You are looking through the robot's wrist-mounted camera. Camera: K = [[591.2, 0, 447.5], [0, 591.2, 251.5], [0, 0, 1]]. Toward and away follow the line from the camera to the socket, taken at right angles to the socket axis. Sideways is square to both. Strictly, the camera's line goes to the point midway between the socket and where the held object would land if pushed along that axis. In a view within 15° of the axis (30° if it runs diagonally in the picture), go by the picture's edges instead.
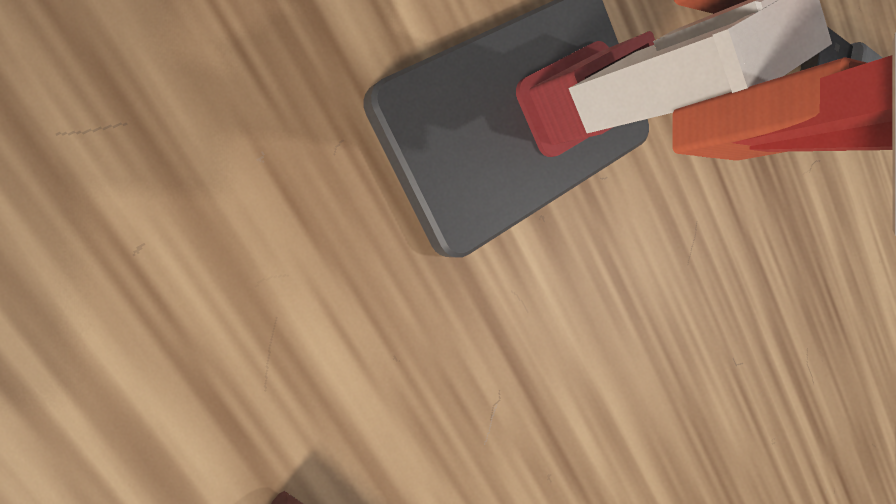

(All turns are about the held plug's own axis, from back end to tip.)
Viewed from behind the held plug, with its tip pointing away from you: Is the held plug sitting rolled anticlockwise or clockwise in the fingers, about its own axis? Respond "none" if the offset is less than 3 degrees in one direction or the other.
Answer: Anticlockwise
